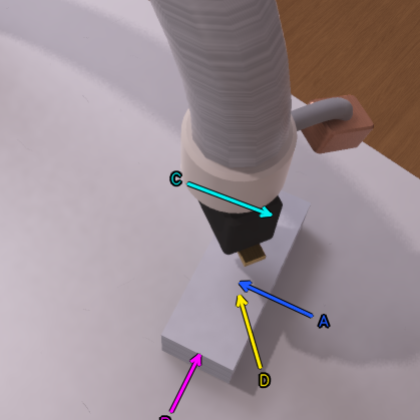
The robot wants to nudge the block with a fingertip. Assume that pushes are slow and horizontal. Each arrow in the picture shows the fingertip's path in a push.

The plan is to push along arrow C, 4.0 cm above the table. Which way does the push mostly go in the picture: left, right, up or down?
right

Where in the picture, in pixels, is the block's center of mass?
(237, 275)

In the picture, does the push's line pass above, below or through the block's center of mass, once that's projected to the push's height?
Above it

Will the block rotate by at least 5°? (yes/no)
yes
